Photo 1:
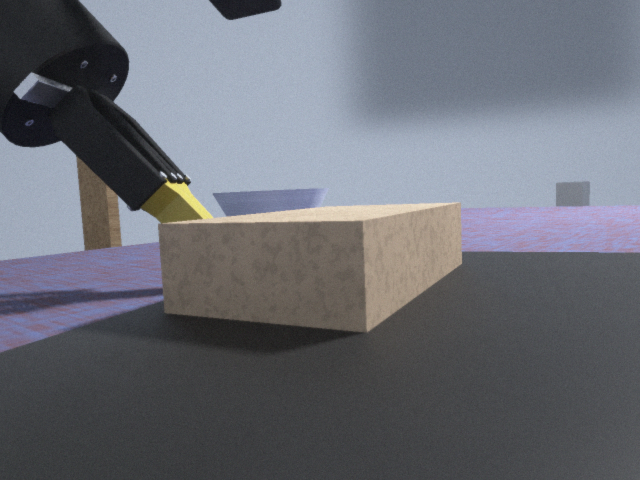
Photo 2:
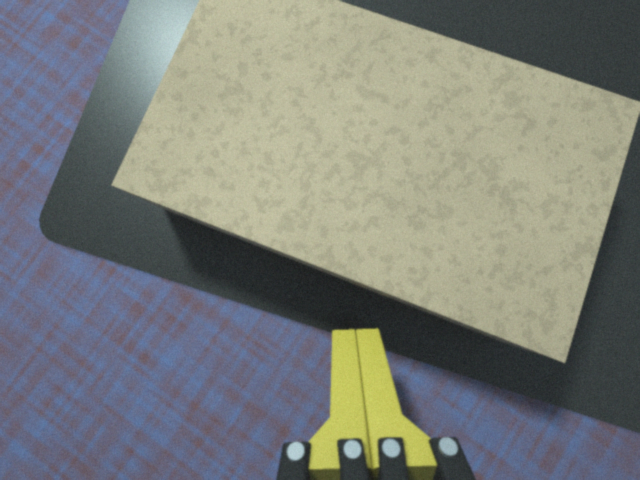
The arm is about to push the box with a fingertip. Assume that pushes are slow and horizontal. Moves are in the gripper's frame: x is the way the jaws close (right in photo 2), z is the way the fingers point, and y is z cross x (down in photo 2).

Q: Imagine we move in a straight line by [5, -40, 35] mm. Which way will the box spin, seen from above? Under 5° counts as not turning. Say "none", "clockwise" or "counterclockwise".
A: none

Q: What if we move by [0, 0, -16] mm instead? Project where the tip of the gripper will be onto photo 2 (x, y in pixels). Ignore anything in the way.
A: [359, 384]

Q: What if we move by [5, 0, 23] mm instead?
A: [361, 304]
